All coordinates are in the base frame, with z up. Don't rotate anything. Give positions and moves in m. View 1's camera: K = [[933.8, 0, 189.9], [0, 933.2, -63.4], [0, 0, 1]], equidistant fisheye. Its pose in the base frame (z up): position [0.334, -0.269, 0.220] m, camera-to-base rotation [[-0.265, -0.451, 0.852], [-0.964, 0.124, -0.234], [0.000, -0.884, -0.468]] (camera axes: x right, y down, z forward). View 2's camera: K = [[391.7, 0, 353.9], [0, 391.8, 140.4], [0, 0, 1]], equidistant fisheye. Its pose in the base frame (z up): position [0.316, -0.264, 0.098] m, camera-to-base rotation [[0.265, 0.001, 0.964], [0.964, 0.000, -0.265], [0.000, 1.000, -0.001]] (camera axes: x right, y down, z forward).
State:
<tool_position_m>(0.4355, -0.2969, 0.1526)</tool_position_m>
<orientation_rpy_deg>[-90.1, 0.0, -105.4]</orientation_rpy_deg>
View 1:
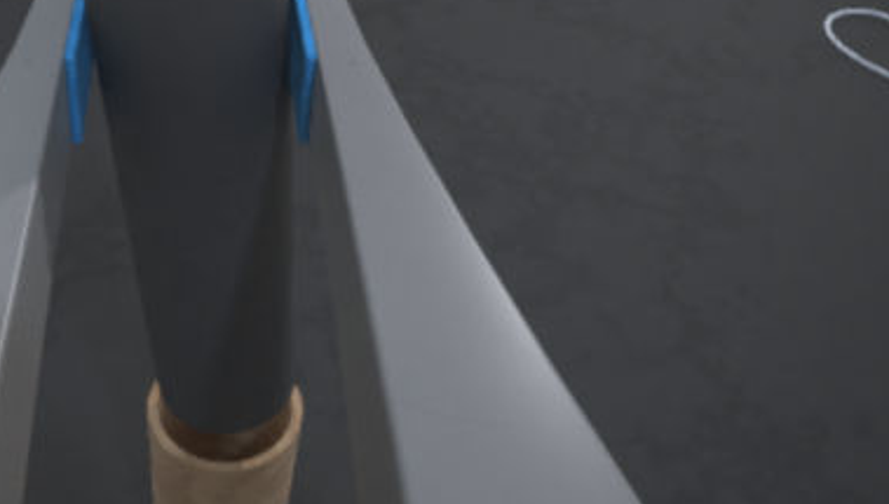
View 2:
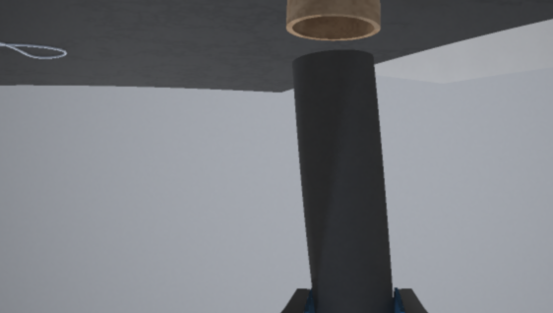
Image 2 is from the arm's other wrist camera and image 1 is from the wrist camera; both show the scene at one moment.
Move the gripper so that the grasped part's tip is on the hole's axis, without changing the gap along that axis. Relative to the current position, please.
(-0.0001, 0.0000, 0.0000)
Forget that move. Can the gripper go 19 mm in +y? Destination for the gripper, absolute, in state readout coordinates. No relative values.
(0.4355, -0.2779, 0.1526)
